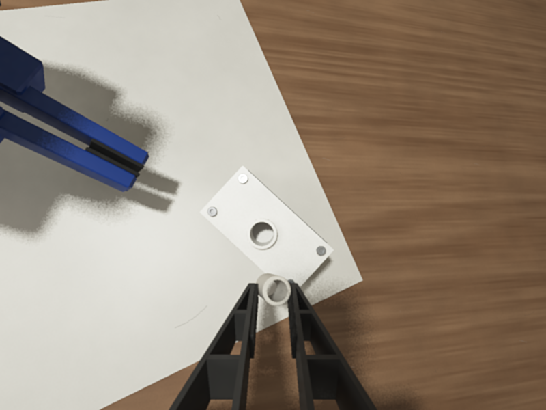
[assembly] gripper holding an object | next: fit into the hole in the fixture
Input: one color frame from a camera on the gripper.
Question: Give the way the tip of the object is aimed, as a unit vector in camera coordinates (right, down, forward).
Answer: [-0.22, 0.19, 0.96]
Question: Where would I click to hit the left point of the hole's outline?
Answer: (249, 233)
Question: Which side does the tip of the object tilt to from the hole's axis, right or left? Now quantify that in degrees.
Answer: left, 13°
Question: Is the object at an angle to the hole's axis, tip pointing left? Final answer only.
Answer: yes
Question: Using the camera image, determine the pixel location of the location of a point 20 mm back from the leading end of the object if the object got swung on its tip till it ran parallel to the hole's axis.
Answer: (266, 297)
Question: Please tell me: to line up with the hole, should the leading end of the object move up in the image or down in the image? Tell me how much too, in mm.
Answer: up, 28.7 mm
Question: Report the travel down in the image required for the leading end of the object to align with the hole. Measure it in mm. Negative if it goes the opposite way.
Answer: -28.7
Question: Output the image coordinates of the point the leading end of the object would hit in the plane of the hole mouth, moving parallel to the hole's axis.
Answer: (267, 283)
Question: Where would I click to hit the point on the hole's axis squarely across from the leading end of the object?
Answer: (261, 234)
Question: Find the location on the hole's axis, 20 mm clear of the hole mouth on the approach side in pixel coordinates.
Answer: (260, 237)
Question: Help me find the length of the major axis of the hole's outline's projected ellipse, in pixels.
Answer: 25 px
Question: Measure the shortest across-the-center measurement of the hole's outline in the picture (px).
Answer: 24 px
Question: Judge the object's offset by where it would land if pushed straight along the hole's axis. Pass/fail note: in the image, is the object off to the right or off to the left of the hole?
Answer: Off to the right
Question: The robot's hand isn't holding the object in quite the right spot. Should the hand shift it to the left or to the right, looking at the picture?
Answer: It should shift it to the left.
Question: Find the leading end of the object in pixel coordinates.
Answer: (267, 285)
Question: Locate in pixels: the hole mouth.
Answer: (261, 233)
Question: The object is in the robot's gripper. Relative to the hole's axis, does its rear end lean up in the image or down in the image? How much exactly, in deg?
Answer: up, 10°
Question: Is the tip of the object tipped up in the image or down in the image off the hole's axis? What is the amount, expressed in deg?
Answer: down, 10°
